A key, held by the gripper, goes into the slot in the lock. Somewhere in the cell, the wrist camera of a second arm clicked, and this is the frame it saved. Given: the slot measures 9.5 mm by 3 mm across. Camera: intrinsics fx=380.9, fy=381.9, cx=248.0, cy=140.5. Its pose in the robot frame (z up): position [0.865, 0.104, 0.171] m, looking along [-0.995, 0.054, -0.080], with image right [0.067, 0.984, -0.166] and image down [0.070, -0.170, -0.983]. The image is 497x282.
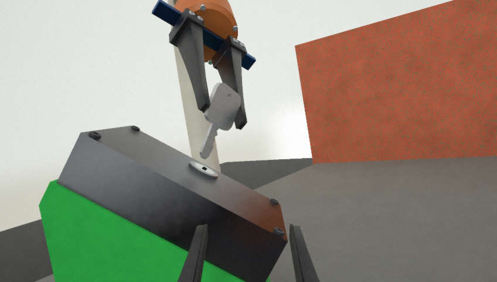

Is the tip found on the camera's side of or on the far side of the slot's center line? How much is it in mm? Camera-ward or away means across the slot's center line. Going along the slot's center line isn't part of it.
Can't tell exactly from this view: somewhere between 12.0 mm to the camera's side and 2.0 mm to the far side. I'd look again from closer, or from another side.
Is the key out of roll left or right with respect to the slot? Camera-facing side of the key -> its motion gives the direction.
left
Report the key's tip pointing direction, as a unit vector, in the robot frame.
[0.22, -0.51, -0.83]
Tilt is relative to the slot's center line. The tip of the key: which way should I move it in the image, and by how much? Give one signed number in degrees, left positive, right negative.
6°
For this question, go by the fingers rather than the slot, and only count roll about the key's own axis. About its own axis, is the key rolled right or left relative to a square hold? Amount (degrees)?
Unclear from this view: probably between 0° and 35° right. I'd look again from closer, or from another side.
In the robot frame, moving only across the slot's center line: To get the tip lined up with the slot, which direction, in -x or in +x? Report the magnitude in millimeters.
Unclear from this view: somewhere between 8.0 mm -x and 6.0 mm +x. A closer look or another angle would help.
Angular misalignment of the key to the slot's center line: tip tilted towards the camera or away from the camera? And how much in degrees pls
towards, 16°
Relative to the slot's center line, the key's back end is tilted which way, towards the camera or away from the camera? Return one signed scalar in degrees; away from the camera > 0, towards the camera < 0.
16
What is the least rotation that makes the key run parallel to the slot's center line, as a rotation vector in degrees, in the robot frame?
[-6, 13, -9]
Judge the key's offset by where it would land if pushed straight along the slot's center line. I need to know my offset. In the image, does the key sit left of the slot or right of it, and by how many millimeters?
Left of it, 3.9 mm
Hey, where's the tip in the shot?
[203, 158]
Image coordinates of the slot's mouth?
[204, 168]
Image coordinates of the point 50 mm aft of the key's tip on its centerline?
[230, 90]
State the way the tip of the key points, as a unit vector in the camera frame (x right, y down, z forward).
[-0.35, 0.92, -0.18]
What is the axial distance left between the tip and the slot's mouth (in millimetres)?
6.2 mm
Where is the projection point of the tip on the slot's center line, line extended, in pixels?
[208, 160]
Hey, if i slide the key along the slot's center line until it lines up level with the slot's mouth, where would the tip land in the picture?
[198, 166]
